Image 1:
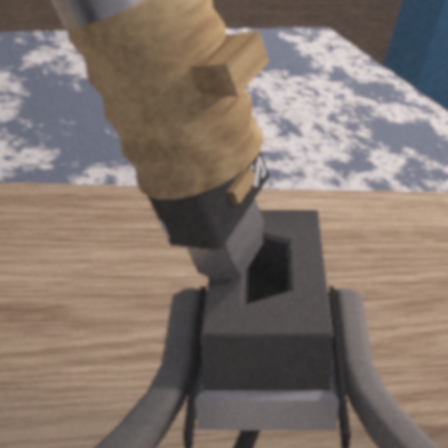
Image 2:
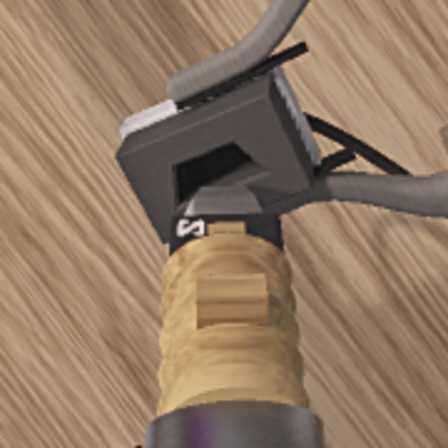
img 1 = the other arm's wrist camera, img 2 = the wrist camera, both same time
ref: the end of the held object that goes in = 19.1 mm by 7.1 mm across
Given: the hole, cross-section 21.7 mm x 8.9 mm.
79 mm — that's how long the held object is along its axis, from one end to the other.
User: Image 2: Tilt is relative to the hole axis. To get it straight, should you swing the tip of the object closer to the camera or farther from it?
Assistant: farther

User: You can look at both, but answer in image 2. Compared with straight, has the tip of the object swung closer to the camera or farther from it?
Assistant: closer

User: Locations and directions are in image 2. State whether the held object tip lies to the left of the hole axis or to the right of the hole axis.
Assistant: Right

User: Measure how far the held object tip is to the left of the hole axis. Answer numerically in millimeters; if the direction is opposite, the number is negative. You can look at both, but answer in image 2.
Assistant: -3

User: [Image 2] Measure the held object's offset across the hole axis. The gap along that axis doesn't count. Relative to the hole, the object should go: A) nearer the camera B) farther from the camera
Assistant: A

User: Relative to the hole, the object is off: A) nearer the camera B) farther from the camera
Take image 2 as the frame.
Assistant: B

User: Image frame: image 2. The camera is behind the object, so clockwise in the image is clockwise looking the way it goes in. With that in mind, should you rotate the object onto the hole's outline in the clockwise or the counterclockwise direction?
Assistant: Rotate it in the counterclockwise direction.

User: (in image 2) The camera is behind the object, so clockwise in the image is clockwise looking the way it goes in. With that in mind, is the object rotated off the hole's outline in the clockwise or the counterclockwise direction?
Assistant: It's rotated off in the clockwise direction.

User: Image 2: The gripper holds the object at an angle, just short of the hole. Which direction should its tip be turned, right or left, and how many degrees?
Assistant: Right, 11 degrees

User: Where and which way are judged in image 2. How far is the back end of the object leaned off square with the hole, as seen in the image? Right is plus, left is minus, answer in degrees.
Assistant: 11°

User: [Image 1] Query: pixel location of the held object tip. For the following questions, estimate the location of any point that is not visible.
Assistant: (242, 257)

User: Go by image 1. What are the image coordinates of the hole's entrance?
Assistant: (267, 263)

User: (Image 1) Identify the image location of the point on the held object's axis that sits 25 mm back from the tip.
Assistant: (201, 159)

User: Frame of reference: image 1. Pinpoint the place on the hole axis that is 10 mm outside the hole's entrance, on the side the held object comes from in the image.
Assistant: (267, 224)

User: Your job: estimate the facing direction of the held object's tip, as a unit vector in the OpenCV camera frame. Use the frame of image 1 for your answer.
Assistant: [0.30, 0.87, 0.38]

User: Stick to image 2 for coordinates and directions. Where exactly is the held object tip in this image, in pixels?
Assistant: (223, 195)

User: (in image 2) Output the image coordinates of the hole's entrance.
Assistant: (213, 172)

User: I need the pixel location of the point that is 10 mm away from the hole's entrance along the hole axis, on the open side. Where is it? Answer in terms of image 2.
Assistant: (208, 191)

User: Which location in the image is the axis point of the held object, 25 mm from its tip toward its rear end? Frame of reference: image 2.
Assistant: (227, 277)

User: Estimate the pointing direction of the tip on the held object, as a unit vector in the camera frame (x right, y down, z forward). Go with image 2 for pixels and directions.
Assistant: [-0.06, -0.61, 0.79]

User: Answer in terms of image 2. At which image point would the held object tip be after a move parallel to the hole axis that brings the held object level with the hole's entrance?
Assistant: (224, 191)

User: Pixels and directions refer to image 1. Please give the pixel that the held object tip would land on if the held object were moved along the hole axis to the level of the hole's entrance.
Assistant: (242, 264)
